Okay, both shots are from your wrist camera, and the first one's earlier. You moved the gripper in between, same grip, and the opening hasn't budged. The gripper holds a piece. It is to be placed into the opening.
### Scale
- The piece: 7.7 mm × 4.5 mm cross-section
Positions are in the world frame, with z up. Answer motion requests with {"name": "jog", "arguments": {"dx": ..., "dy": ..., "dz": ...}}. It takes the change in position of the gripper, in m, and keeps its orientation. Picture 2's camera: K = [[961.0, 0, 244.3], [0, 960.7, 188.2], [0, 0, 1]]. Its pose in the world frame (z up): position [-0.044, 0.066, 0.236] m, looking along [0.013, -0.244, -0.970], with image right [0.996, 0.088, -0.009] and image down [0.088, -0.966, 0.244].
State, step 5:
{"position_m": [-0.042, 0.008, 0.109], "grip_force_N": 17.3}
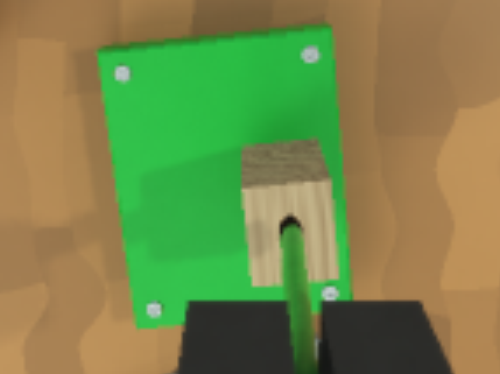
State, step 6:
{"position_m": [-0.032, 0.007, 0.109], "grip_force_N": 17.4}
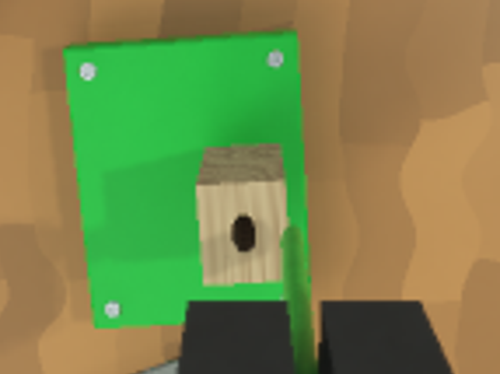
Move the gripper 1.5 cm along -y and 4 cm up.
{"name": "jog", "arguments": {"dx": 0.000, "dy": -0.015, "dz": 0.040}}

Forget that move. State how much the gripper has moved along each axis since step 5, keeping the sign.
[0.010, -0.001, 0.000]
